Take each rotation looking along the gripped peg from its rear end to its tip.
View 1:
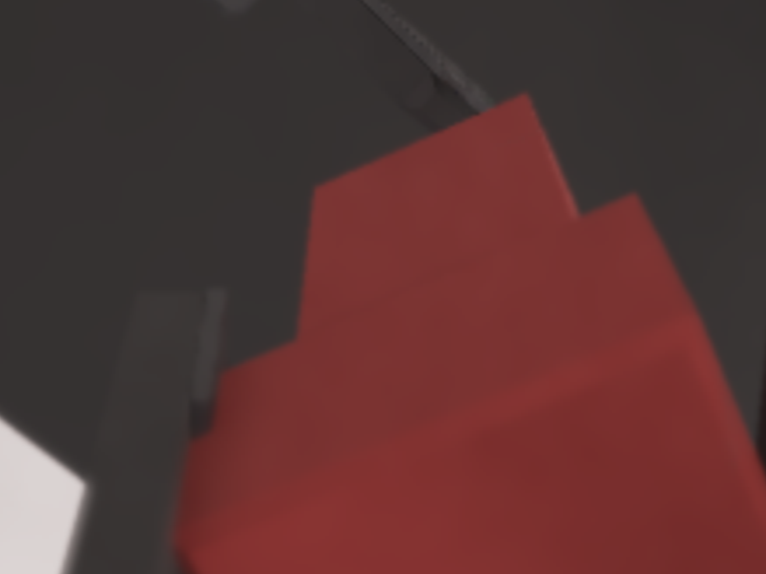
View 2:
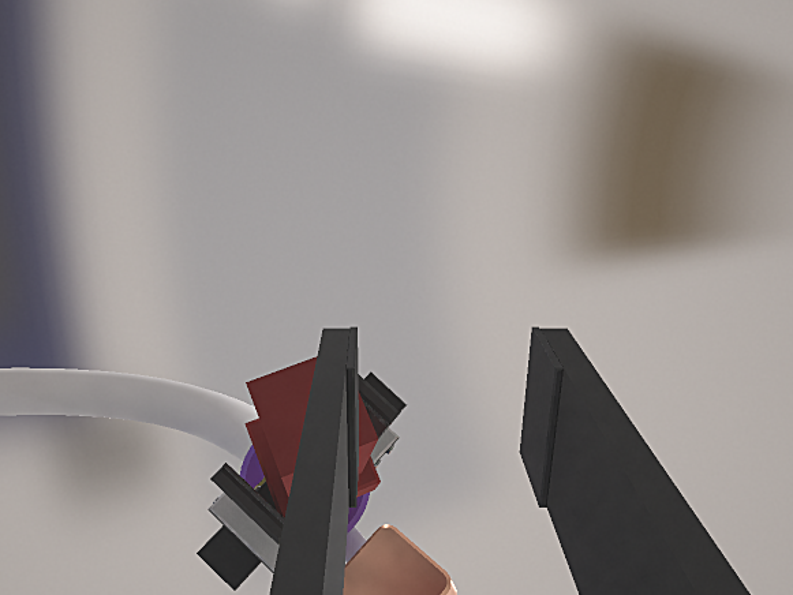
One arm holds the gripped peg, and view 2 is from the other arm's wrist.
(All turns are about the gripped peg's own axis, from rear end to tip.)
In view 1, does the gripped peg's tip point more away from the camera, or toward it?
Away
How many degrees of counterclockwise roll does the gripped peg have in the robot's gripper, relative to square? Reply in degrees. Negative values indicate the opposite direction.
25
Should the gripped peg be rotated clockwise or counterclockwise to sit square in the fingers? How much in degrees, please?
25° clockwise
